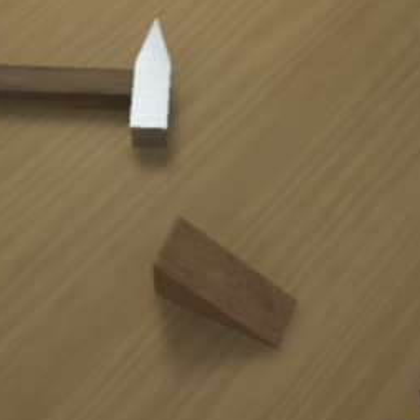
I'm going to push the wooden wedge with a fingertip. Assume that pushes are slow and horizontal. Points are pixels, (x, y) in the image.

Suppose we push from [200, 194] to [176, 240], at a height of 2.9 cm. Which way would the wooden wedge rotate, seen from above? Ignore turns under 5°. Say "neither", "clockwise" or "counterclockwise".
counterclockwise
